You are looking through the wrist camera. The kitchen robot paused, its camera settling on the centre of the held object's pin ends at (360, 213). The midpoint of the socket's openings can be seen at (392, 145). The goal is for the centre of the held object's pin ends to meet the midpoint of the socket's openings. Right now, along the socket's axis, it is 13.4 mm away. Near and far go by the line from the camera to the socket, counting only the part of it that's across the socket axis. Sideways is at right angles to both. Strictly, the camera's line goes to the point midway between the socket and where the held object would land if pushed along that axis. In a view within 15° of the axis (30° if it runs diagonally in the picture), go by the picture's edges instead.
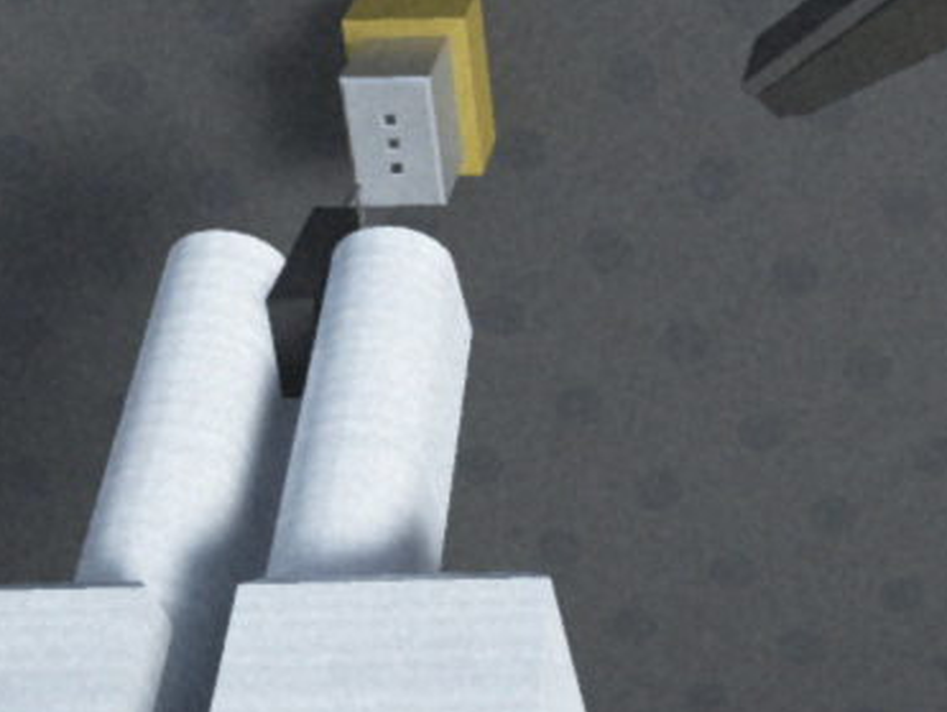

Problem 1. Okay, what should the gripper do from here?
It's lined up and straight, so guide it straight in.
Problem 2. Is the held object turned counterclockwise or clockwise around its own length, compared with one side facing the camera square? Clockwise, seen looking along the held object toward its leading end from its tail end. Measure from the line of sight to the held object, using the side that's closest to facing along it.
Counterclockwise
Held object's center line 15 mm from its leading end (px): (318, 303)
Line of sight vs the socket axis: 29°
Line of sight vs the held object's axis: 31°
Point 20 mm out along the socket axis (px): (343, 250)
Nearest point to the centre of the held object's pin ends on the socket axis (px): (360, 212)
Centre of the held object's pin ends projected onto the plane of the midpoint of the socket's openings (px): (392, 145)
